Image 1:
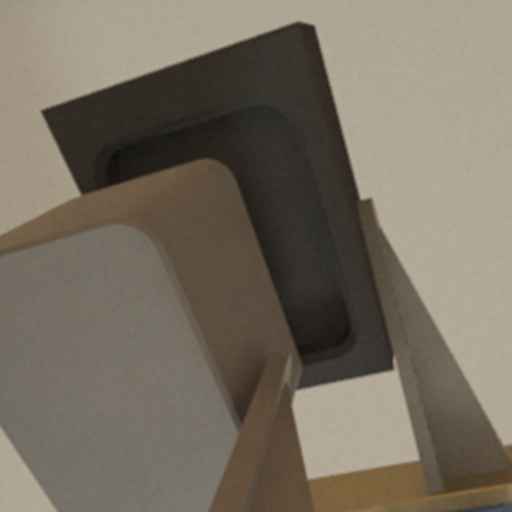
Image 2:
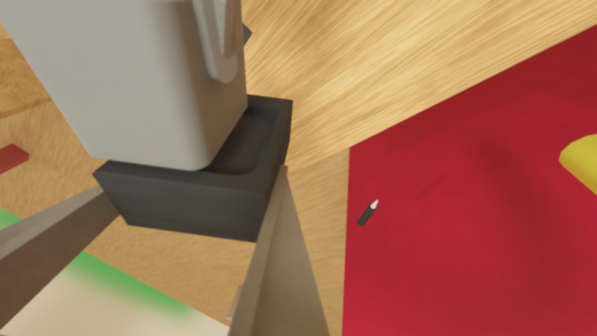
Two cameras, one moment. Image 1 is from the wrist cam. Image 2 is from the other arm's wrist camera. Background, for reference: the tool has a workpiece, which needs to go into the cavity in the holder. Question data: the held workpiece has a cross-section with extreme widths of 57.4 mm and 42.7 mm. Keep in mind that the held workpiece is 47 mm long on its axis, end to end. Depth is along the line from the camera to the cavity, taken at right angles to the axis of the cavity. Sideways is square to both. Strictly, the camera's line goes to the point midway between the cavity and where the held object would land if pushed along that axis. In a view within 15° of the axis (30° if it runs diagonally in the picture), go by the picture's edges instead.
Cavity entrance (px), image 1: (232,258)
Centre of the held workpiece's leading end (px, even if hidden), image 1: (187,297)
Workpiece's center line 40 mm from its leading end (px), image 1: (120,385)
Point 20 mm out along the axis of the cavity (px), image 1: (209,290)
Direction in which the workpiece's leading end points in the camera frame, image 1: [0.08, -0.48, 0.87]
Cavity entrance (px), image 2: (220,125)
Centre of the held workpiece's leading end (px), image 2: (184,124)
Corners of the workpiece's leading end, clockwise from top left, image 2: (84,156), (172,94), (248,104), (203,172)
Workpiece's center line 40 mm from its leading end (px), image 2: (153,12)
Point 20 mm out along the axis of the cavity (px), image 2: (213,82)
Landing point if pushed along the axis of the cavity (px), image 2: (185,128)
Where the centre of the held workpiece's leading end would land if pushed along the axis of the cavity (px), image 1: (190,294)

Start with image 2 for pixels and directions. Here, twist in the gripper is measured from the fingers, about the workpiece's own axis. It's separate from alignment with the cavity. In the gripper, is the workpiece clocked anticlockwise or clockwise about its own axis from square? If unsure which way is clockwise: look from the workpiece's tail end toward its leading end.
Anticlockwise

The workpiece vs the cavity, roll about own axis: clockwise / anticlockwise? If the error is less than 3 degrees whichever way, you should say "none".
none

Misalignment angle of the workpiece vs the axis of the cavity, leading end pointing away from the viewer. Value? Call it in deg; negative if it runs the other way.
0

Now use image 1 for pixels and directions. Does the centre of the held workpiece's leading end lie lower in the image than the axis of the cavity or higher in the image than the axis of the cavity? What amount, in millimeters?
Lower, 9.4 mm

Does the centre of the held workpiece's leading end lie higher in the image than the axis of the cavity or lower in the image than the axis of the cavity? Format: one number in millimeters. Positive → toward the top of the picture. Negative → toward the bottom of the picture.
-9.4
